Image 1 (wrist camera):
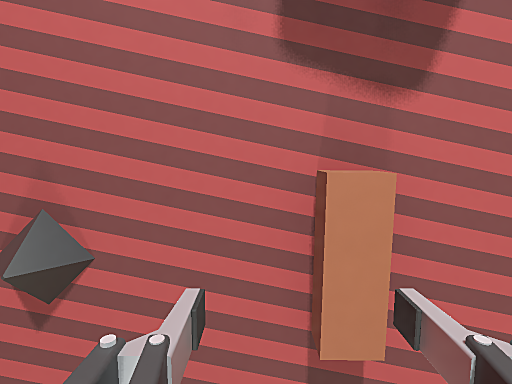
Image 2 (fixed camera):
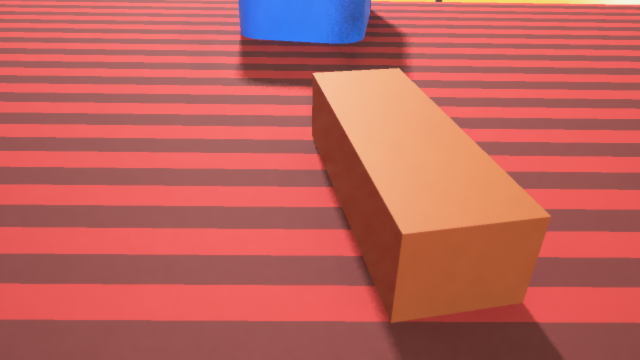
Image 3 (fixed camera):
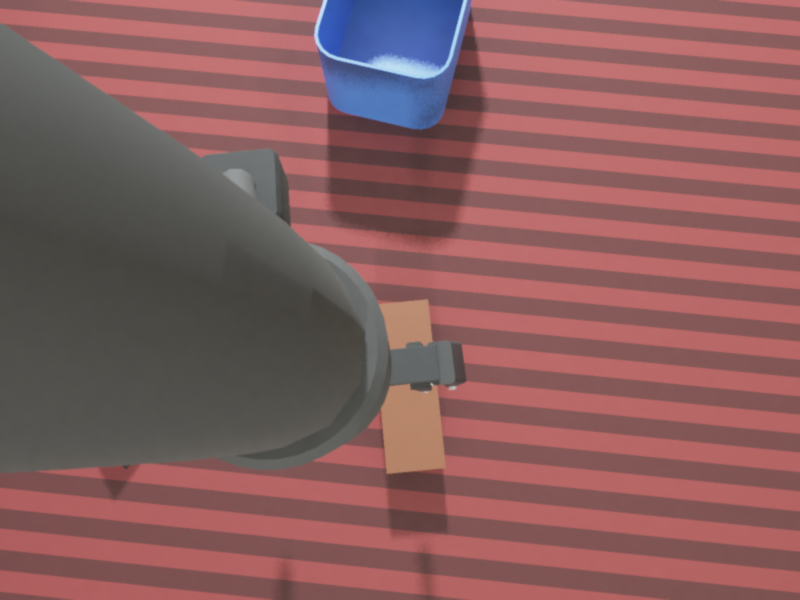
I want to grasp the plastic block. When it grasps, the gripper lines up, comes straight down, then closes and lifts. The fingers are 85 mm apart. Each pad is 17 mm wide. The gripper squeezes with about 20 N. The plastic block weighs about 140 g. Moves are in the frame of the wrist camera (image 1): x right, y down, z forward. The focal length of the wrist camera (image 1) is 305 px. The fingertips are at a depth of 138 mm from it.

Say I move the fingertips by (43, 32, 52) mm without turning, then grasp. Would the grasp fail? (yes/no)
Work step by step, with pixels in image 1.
Open fingertips: (288, 326) and (425, 326)
Their height above the table: 34 mm
Way in: clear.
Between the pads: nothing. They close 2 mm short of it.
Answer: yes

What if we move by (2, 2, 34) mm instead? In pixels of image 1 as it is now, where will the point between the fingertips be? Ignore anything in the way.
(294, 287)

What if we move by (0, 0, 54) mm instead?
(287, 274)

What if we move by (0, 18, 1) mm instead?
(299, 345)

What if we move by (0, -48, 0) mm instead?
(299, 200)

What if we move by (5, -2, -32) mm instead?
(325, 336)

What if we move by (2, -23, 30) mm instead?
(294, 244)
